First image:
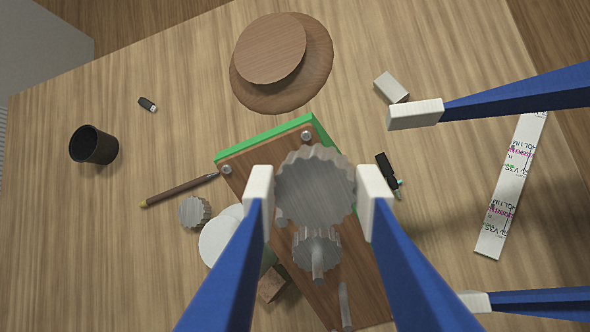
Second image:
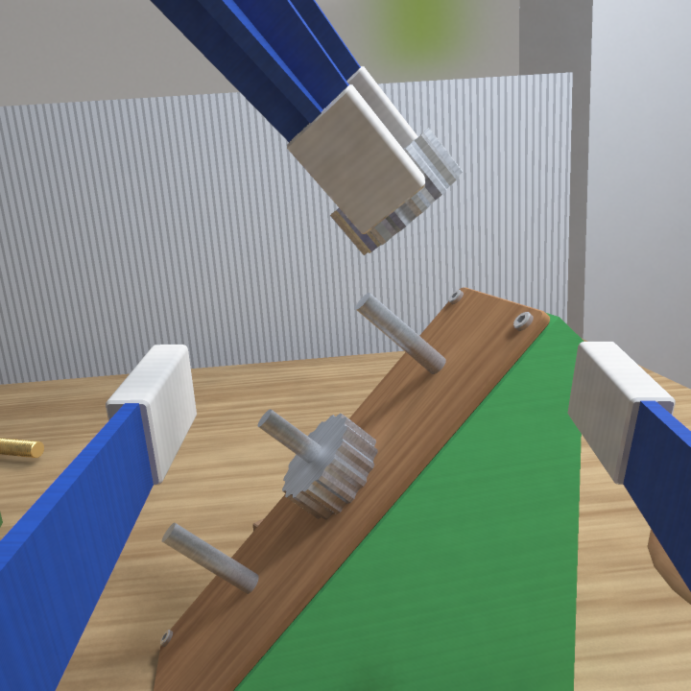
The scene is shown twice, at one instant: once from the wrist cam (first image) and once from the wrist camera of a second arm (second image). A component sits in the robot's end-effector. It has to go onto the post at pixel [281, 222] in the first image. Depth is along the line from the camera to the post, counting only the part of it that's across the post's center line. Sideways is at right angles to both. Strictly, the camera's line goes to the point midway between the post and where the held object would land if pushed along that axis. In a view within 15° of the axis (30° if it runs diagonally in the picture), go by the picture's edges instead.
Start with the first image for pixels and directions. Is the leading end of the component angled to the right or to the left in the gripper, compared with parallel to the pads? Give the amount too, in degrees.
right, 9°

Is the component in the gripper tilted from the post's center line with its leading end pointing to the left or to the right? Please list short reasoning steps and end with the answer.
Leading end at [316, 179]
10 mm back along its center line: [314, 190]
If it were straight, that would be at [318, 192]
The difference has a component of 3.9 px to the left
At about 2.53 px/mm, that's 3.9 / 2.53 = 1.5 mm
Its tail end leans asin(1.5 / 10) = 9° that way, so its leading end points to the right
=> right

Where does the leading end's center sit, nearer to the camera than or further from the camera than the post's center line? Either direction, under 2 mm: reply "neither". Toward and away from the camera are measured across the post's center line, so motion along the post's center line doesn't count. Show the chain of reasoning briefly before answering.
The first image: leading end at [316, 179], post at [281, 222]
The second image: leading end at [411, 213], post at [362, 301]
Let g be the gap along the axis, d the offset away from the first image's camera, and s the offset to the right in the first image
s ≈ 16.2 mm
In the first image it looks -19.0 mm out along the axis: 0.64 g + 0.76 d - 0.06 s = -19.0
In the second image it looks 5.2 mm out along the axis: 0.97 g + 0.11 d - 0.24 s = 5.2
Solving: g = 13.3 mm, d = -34.9 mm
=> nearer

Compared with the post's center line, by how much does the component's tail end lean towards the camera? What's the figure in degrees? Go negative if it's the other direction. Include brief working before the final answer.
If it were straight, the component would be seen about 32° from end-on
It's seen about 27° from end-on
Its tail end leans 32 - 27 = 5° nearer to the camera, so its leading end points further from the camera
=> 5
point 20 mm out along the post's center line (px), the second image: [314, 260]
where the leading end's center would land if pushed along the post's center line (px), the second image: [446, 246]
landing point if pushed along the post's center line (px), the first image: [315, 164]

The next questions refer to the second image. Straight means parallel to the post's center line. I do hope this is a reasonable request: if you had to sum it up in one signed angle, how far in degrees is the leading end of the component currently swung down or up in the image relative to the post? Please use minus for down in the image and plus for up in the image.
-8°

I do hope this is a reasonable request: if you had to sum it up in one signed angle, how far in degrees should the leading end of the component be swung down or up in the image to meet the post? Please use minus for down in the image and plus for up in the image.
+8°
